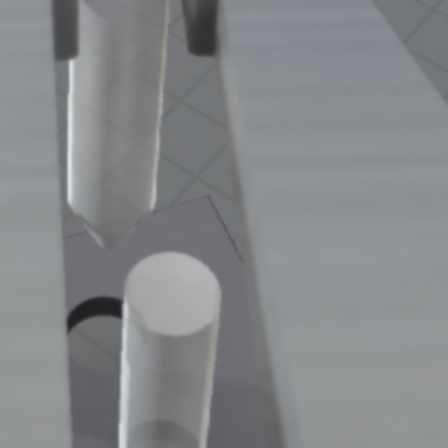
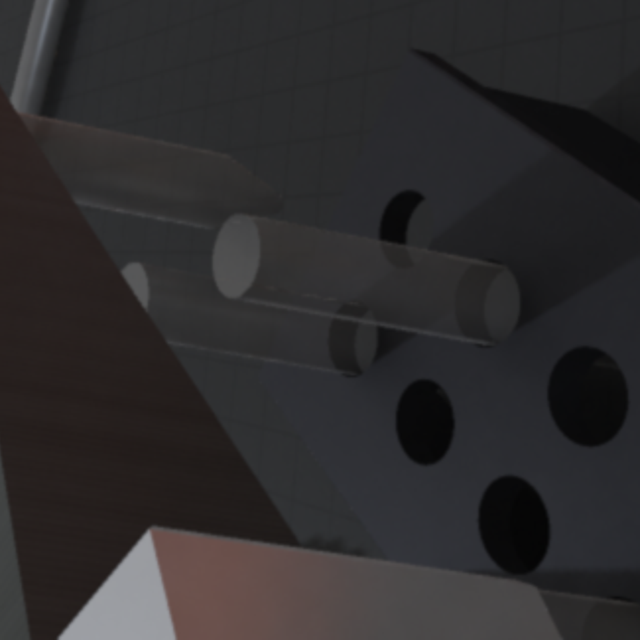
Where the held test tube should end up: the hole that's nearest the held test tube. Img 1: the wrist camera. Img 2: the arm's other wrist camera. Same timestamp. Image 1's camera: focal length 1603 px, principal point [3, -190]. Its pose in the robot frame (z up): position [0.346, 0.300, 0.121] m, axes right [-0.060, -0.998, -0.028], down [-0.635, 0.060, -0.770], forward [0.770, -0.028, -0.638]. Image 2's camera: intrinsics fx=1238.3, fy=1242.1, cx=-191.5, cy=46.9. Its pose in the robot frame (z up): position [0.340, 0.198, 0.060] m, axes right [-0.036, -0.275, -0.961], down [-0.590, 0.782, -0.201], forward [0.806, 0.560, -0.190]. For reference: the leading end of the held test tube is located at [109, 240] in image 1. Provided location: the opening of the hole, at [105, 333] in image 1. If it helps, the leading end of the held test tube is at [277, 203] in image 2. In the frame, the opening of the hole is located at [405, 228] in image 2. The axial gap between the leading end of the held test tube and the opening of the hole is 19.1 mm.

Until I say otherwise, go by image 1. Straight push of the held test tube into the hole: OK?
Yes. It's lined up and straight, so slide it straight in.
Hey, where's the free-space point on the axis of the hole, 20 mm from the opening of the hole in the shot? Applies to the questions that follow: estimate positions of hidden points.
[107, 233]
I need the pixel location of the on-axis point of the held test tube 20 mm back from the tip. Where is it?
[114, 128]
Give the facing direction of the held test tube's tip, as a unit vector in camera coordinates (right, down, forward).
[0.02, 0.76, 0.65]
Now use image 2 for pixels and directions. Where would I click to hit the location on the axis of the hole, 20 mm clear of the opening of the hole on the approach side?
[269, 201]
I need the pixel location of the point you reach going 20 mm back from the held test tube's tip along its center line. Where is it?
[136, 175]
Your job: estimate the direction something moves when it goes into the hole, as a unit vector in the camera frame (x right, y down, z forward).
[0.96, 0.20, 0.19]
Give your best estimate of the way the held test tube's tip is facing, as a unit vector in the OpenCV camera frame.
[0.96, 0.20, 0.21]
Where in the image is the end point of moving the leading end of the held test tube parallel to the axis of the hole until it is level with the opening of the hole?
[407, 229]
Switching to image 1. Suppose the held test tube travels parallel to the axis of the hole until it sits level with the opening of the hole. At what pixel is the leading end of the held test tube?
[107, 335]
